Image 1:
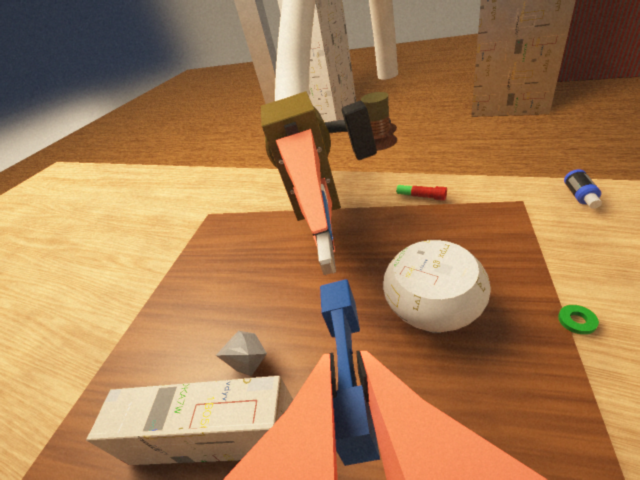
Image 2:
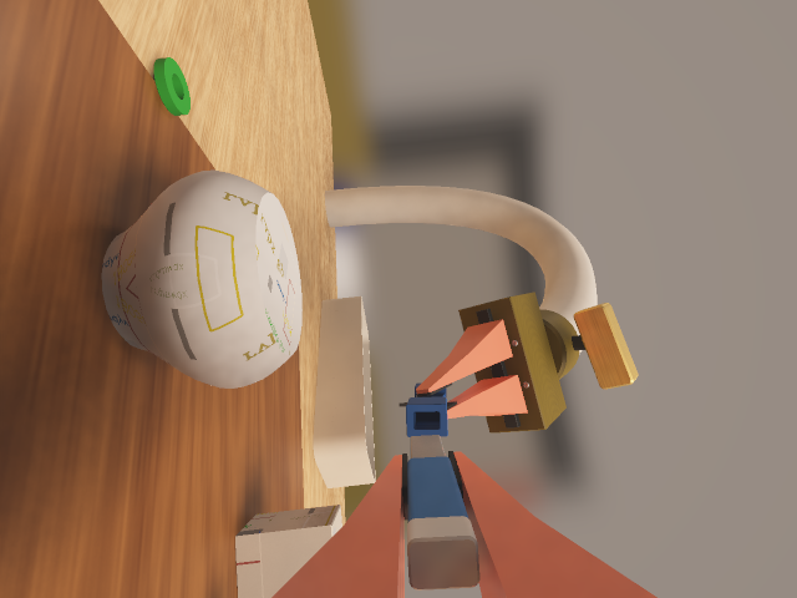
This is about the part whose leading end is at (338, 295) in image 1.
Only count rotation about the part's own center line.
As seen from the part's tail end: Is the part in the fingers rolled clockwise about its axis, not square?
no
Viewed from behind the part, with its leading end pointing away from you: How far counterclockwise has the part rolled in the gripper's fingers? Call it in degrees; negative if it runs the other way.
+12
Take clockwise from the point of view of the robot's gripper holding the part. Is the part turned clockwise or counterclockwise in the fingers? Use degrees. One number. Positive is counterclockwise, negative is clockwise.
+12
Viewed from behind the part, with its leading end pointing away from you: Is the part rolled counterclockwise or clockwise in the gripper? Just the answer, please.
counterclockwise
